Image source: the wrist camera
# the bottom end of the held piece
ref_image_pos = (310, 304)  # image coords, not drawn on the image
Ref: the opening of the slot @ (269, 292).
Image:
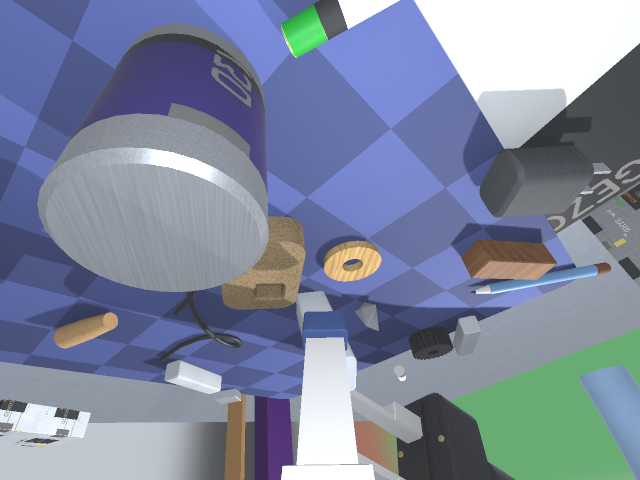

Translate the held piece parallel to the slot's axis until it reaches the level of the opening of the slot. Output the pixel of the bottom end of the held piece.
(307, 280)

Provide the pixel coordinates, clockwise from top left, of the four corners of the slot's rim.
(255, 284), (284, 284), (282, 298), (255, 299)

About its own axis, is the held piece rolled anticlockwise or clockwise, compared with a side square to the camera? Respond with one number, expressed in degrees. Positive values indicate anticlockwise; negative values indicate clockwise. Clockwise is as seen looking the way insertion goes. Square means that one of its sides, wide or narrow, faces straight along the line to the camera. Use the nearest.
-16

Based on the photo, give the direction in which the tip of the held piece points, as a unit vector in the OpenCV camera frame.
[-0.19, -0.28, 0.94]

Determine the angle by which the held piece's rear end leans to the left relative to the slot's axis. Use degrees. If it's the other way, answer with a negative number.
-4

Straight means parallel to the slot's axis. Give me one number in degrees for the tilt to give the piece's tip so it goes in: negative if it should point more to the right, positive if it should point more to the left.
-4°

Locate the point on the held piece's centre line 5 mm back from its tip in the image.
(312, 308)

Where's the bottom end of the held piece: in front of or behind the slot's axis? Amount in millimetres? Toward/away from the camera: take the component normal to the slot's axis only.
in front, 9.7 mm

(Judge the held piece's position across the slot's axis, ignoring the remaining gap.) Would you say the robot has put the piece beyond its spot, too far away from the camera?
No

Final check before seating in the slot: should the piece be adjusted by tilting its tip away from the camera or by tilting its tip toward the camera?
It should be adjusted by tilting its tip 34° toward the camera.

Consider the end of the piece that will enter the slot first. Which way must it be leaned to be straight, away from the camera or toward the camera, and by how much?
Toward the camera, 34°

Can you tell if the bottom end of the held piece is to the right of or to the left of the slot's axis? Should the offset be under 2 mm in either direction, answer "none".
right
